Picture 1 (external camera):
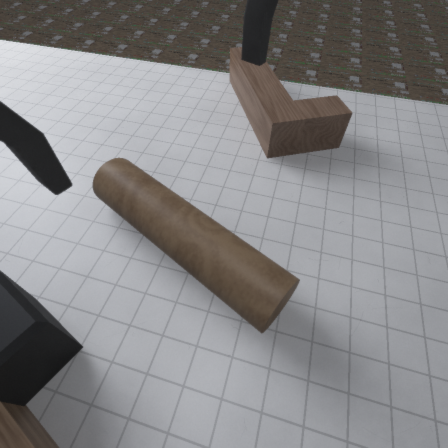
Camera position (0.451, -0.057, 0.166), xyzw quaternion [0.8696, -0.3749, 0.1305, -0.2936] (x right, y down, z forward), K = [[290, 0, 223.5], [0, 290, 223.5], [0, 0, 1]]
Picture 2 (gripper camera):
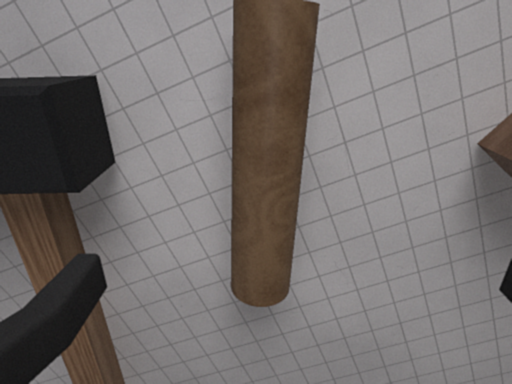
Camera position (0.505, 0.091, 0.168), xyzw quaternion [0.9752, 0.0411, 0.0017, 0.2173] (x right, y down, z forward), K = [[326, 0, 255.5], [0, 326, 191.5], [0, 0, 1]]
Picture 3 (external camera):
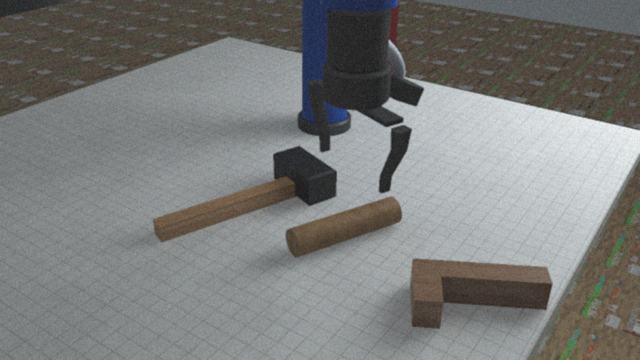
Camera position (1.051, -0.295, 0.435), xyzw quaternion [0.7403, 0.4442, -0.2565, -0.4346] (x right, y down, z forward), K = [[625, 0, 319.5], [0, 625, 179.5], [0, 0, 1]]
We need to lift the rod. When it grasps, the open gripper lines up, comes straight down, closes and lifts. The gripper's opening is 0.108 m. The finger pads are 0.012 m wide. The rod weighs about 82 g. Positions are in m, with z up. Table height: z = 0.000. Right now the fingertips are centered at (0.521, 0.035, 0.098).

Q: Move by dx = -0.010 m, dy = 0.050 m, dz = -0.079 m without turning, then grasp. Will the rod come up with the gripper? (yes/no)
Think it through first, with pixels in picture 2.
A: Open fingertips: (147, 57) and (401, 56)
Their height above the table: 0.019 m
Way in: clear.
The fingers overlap it by 0.016 m from their tips.
Width at the pads: 0.034 m
Once gripped, the pads press on it about 5° from head-on.
Weight: about 82 g
Center of mass: (266, 171), 0.052 m horizontally from the middle of where it's gripped
The pads can hold that.
Answer: yes

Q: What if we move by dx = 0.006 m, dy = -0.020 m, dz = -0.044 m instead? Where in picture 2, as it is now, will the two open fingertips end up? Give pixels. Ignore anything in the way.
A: (168, 243) and (426, 244)

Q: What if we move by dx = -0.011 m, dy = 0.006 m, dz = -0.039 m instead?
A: (118, 188) and (410, 188)

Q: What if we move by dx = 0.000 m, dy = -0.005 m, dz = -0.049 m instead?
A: (157, 205) and (418, 206)

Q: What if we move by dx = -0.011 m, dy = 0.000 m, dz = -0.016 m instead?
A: (91, 236) and (437, 237)

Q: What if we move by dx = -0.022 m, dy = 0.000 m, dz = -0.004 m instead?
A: (33, 256) and (418, 258)

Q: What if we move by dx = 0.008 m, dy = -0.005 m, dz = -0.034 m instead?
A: (167, 226) and (458, 227)

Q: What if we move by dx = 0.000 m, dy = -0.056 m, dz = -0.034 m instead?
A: (152, 324) and (399, 326)
